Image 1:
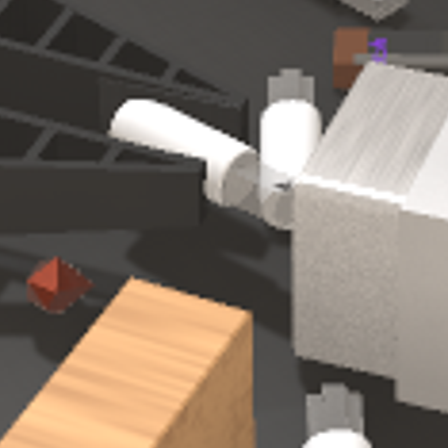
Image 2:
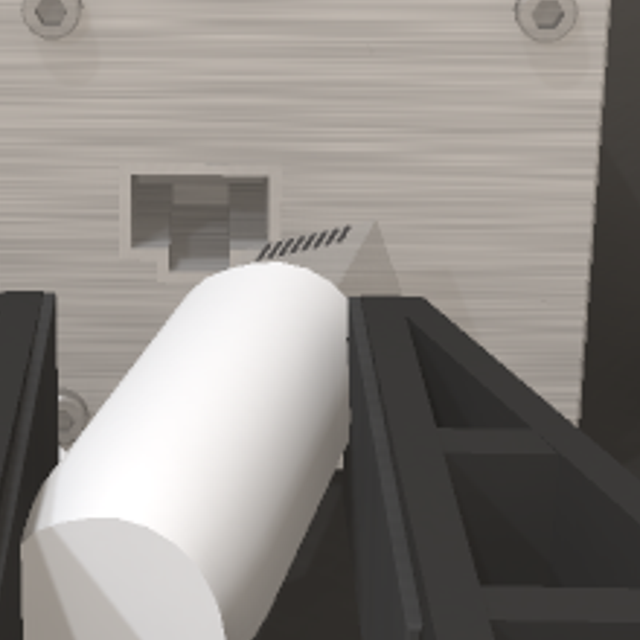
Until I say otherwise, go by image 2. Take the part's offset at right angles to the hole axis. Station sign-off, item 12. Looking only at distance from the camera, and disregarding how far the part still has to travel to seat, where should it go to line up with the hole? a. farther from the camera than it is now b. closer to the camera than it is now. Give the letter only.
b
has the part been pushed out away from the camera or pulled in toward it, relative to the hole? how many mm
pushed out away from the camera, 1.7 mm
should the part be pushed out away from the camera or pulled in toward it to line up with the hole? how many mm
pulled in toward the camera, 1.7 mm
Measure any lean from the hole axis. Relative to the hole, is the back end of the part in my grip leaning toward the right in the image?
No
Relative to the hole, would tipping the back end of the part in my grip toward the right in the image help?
Yes
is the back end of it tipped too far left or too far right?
left
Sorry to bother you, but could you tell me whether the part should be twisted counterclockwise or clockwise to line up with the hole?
Clockwise
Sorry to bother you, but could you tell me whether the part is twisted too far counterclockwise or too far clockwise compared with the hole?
Counterclockwise
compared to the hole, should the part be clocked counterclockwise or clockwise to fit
clockwise
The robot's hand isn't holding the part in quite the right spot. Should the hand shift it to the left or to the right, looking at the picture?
It should shift it to the left.
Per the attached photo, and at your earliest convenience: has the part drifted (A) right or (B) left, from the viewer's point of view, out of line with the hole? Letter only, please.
A
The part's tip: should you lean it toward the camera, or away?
toward
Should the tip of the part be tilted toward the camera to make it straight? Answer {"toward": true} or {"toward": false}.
{"toward": true}
